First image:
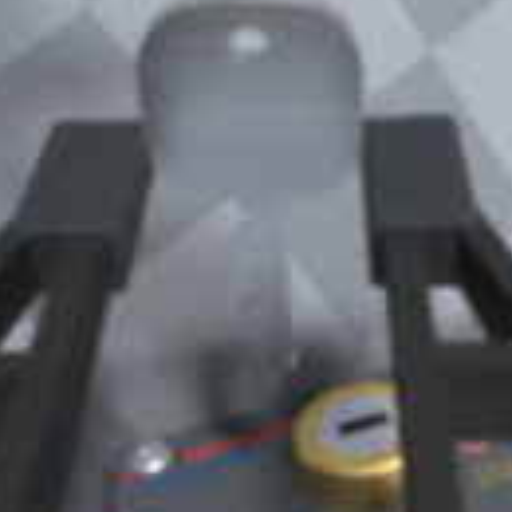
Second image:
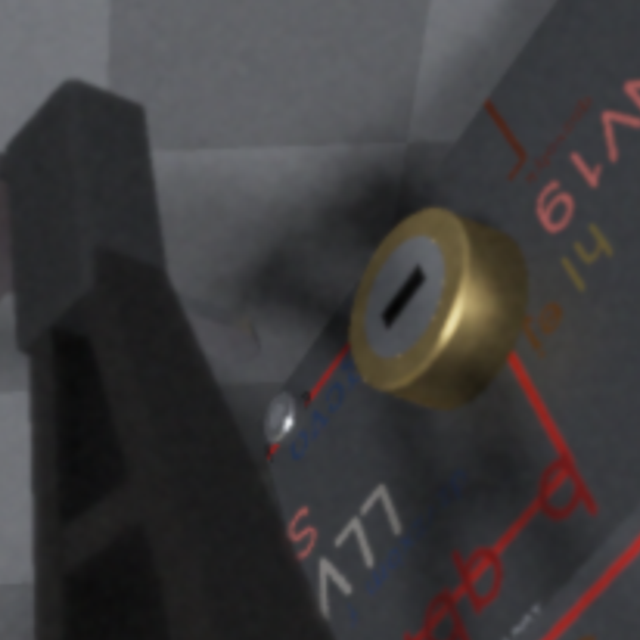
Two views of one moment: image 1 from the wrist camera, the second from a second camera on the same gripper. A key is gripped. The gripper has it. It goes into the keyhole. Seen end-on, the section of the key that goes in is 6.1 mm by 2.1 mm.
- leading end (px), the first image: (267, 383)
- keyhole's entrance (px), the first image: (363, 423)
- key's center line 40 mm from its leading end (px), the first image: (251, 87)
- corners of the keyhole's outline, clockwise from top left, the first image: (335, 425), (384, 410), (391, 422), (341, 437)
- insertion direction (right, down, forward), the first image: [0.13, 0.91, 0.40]
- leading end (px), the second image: (254, 349)
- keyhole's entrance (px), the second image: (403, 297)
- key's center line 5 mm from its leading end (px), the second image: (213, 336)
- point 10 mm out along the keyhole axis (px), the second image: (313, 263)
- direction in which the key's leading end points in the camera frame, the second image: [0.86, 0.29, 0.42]
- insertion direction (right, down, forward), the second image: [0.91, 0.32, 0.25]
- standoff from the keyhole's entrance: 10.1 mm
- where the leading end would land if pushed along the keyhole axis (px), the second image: (342, 380)
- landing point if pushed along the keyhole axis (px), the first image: (280, 449)
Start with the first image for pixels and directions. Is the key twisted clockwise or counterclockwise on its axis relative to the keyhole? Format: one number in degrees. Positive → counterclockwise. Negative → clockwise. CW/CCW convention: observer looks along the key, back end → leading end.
-16
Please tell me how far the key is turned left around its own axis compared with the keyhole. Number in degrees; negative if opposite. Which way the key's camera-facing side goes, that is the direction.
16
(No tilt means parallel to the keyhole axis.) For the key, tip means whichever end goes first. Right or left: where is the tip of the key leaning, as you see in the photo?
left
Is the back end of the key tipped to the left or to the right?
right
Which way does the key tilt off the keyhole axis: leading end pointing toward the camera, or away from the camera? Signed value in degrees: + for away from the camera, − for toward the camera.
8
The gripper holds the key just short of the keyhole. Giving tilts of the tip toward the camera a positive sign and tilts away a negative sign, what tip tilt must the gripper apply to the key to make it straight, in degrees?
+8°
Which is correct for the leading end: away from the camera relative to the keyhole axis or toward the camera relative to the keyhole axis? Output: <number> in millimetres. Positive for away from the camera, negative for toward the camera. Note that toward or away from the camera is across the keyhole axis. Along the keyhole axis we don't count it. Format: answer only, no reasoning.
-2.0
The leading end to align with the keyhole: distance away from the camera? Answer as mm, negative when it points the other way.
2.0
